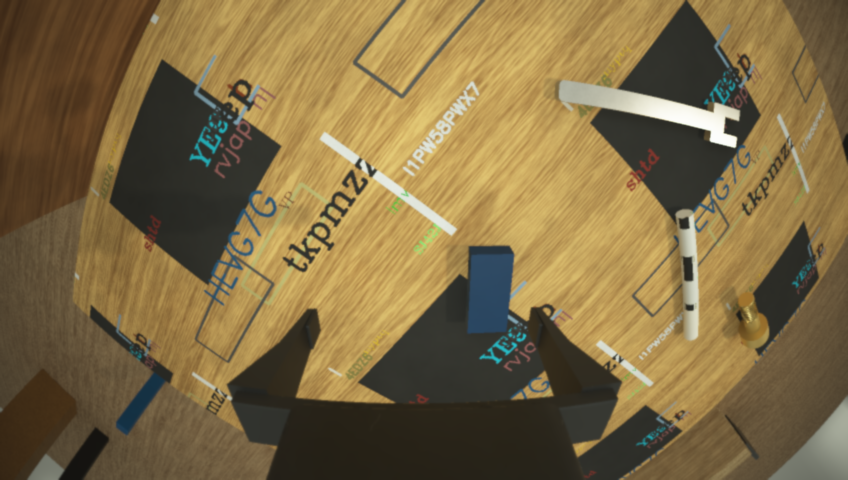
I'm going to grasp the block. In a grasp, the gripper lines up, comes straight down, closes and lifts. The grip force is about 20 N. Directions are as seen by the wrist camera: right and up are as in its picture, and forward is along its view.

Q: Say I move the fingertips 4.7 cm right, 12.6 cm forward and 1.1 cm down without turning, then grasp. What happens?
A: It's held firmly, and lifts cleanly.

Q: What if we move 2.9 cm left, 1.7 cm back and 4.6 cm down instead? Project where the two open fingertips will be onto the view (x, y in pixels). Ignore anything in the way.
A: (254, 423) and (463, 434)

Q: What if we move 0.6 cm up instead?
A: (318, 305) and (529, 304)

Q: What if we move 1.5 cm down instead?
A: (320, 351) and (527, 350)

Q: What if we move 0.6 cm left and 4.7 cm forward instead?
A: (331, 301) and (494, 301)
